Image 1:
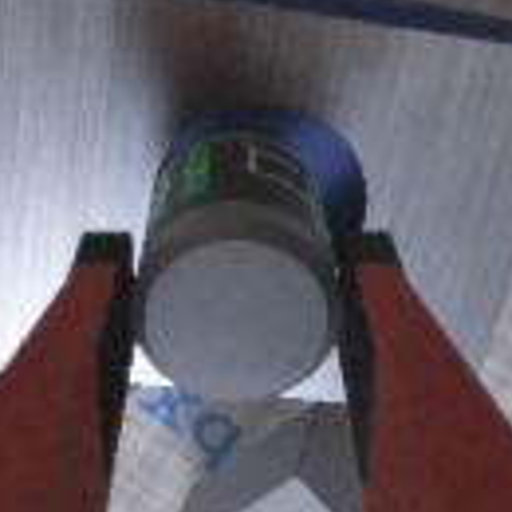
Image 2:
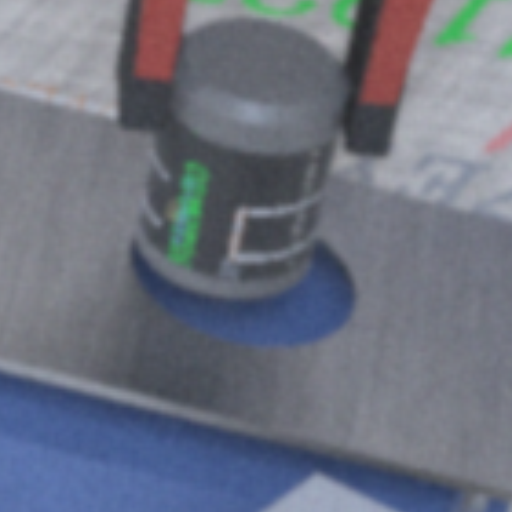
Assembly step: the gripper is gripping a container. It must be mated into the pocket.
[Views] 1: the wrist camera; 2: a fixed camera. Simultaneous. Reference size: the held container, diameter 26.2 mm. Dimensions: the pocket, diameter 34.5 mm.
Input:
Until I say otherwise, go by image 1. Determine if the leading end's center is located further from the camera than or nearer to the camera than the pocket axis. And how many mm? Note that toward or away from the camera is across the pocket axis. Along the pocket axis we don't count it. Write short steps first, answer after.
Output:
Image 1: leading end at (236, 208), pocket at (259, 207)
Image 2: leading end at (221, 254), pocket at (243, 272)
Let g be the gap along the axis, d the offset away from image 1's camera, and s the offset to the right in image 1
s ≈ -3.6 mm
In image 1 it looks -0.7 mm out along the axis: 0.41 g + 0.91 d + 0.03 s = -0.7
In image 2 it looks 1.7 mm out along the axis: 0.81 g - 0.54 d + 0.23 s = 1.7
Solving: g = 2.1 mm, d = -1.6 mm
Answer: Nearer, 1.6 mm
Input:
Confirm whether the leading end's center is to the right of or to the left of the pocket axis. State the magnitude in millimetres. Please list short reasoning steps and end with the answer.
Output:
Leading end at (236, 208), pocket at (259, 207)
Gap along the axis ≈ 2.1 mm
Pushed straight in, it lands at (235, 203)
Its miss has a component of 23.1 px to the left
Scale that way ≈ 6.33 px/mm
Offset = 23.1 / 6.33 = 3.6 mm
Answer: Left, 3.6 mm
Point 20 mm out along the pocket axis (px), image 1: (272, 265)
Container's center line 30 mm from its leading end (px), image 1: (236, 302)
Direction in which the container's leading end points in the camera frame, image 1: [0.00, -0.42, 0.91]
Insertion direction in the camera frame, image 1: [-0.07, -0.43, 0.90]
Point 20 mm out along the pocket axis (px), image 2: (275, 166)
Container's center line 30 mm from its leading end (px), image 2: (255, 90)
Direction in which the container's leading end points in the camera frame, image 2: [-0.16, 0.80, 0.58]
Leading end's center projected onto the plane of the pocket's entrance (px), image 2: (217, 265)
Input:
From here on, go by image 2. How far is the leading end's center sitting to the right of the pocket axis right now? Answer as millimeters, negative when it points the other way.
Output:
-4.0
